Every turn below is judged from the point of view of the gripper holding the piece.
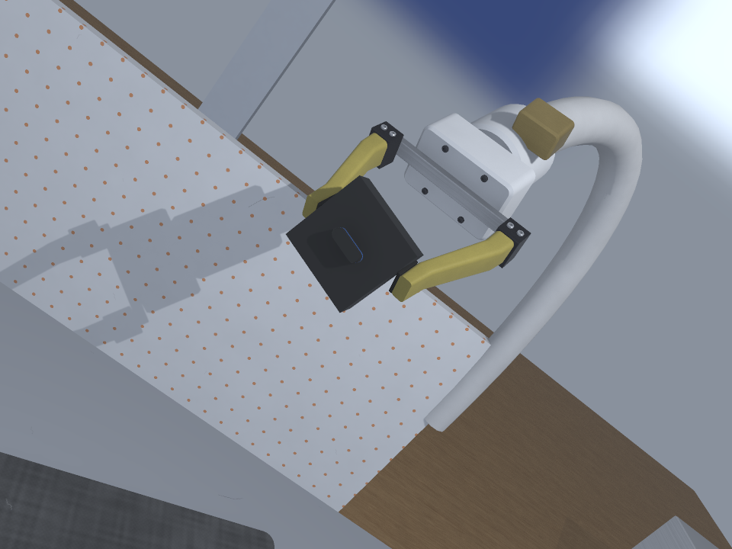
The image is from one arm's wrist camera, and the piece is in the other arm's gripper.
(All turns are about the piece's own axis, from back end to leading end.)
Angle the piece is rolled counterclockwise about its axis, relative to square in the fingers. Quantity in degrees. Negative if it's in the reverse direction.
16
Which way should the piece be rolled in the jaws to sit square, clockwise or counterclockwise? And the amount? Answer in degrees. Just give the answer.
Clockwise, 16 degrees
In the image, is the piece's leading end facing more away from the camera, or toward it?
Toward
